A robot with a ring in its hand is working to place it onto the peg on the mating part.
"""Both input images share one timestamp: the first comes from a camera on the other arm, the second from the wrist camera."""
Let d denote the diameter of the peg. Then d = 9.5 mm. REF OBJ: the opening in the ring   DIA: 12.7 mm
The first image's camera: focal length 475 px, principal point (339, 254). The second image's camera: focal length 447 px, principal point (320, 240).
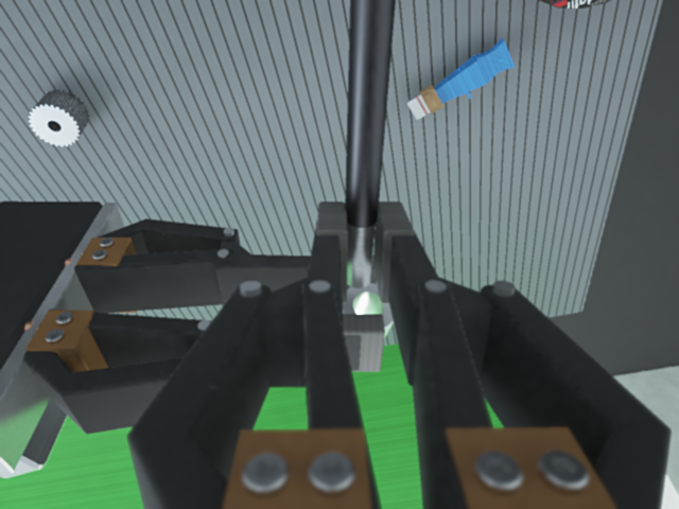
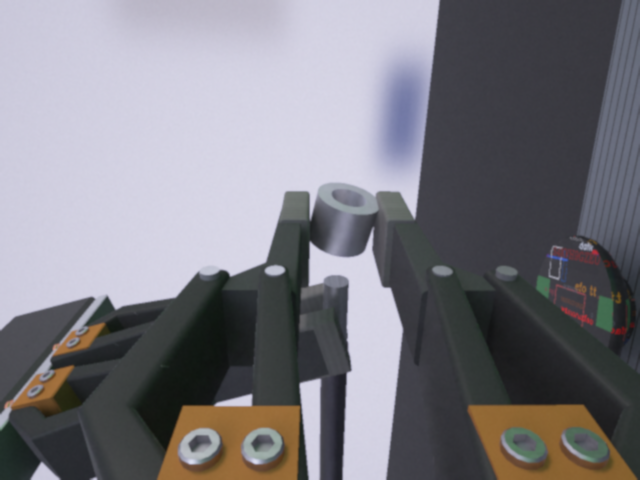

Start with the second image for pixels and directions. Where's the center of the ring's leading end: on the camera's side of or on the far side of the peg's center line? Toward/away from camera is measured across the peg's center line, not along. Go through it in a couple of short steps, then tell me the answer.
The second image: leading end at (336, 239), peg at (336, 280)
The first image: leading end at (369, 305), peg at (357, 279)
Let g be the gap along the axis, d the offset away from the second image's camera, and s the offset to the right in the second image
s ≈ -0.2 mm
In the second image it looks 15.2 mm out along the axis: 0.87 g + 0.5 d = 15.2
In the first image it looks 5.0 mm across the axis (right is positive): 0.99 d - 0.14 s = 5.0
Solving: g = 14.6 mm, d = 5.0 mm
Answer: far side
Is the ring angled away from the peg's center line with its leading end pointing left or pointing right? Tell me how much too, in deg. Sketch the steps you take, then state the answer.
Leading end at (336, 239)
10 mm back along its center line: (343, 216)
If it were straight, that would be at (337, 214)
The difference has a component of 6.1 px right
At about 2.79 px/mm, that's 6.1 / 2.79 = 2.2 mm
Its tail end leans asin(2.2 / 10) = 13° that way, so its leading end points left
Answer: 13 deg left
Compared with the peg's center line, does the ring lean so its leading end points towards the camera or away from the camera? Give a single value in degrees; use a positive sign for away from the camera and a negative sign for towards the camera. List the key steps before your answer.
Leading end at (336, 239)
10 mm back along its center line: (343, 216)
If it were straight, that would be at (337, 214)
The difference has a component of 1.3 px towards the camera
At about 1.02 px/mm, that's 1.3 / 1.02 = 1.3 mm
Its tail end leans asin(1.3 / 10) = 7° that way, so its leading end points away from the camera
Answer: 7
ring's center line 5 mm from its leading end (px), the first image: (366, 312)
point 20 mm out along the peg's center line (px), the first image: (355, 315)
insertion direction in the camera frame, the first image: [0.01, -0.75, -0.66]
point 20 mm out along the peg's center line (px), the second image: (337, 231)
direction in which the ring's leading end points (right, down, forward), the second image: [-0.22, 0.82, 0.53]
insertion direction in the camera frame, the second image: [-0.01, 0.91, 0.42]
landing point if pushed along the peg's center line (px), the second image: (335, 274)
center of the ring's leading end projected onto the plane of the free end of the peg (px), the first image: (371, 279)
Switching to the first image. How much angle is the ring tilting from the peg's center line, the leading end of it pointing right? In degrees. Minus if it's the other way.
9
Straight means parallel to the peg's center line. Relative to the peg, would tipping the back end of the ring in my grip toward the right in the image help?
Yes
